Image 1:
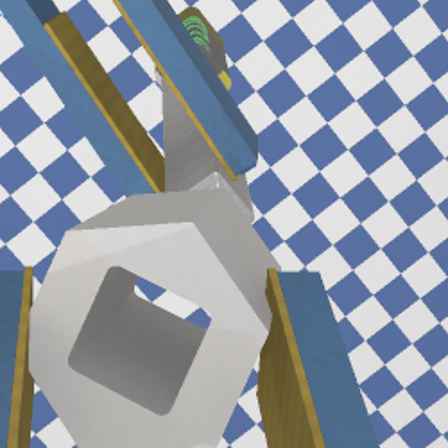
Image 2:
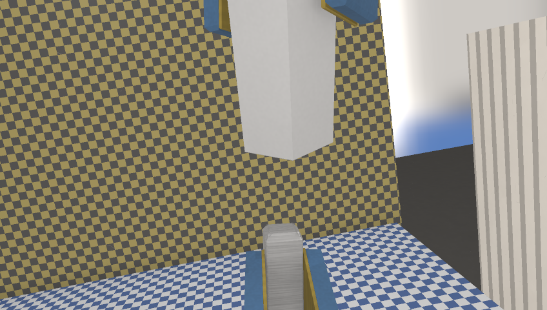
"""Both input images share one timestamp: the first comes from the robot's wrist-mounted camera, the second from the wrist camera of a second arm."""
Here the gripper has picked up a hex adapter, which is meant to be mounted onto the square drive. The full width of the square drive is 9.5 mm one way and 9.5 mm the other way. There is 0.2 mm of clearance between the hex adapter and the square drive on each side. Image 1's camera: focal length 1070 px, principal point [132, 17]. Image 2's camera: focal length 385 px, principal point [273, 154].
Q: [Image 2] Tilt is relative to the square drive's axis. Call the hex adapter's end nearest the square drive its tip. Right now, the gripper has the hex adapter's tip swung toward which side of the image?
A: Right

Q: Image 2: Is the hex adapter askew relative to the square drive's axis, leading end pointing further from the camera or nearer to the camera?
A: Further

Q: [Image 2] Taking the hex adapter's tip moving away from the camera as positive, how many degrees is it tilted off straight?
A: 21°

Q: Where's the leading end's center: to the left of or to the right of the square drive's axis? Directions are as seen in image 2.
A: Right

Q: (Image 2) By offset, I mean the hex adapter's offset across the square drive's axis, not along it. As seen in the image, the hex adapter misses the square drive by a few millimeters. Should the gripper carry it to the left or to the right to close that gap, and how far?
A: To the left, 1 mm

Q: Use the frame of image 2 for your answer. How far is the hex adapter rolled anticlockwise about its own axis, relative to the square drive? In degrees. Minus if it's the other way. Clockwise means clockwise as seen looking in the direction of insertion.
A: 29

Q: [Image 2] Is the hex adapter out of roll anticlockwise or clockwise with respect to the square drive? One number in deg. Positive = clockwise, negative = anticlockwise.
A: -29

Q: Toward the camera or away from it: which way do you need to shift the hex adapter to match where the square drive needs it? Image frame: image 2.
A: Away

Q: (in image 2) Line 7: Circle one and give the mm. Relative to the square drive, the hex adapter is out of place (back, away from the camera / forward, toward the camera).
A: Forward, toward the camera, 6 mm
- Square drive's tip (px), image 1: [211, 218]
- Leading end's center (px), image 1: [186, 273]
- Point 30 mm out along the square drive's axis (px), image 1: [225, 332]
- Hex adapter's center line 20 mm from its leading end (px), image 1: [162, 306]
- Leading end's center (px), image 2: [285, 135]
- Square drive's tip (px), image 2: [281, 228]
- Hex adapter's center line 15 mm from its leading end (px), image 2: [282, 73]
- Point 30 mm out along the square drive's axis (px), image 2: [279, 111]
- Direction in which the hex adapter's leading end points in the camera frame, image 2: [0.06, 0.85, 0.52]
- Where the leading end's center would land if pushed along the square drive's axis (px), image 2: [287, 237]
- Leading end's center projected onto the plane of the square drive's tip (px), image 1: [180, 187]

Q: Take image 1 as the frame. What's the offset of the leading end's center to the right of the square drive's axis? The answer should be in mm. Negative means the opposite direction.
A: -4
